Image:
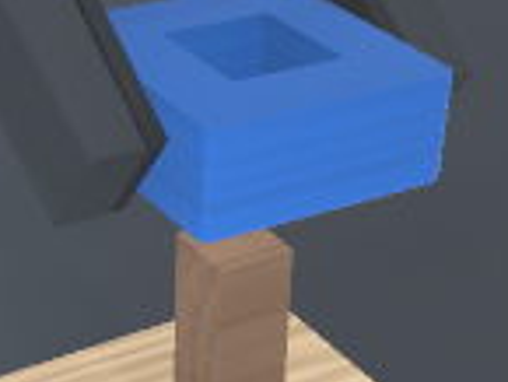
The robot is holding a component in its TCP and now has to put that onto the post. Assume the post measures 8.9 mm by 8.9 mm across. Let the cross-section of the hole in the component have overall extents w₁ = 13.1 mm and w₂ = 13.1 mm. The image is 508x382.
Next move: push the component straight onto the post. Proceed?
Yes. It's lined up and straight, so slide it straight on.
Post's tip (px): (234, 241)
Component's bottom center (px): (242, 151)
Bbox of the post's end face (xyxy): [176, 212, 292, 271]
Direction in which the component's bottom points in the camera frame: [-0.02, 0.90, 0.44]
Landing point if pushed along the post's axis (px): (239, 244)
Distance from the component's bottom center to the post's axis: 0.9 mm
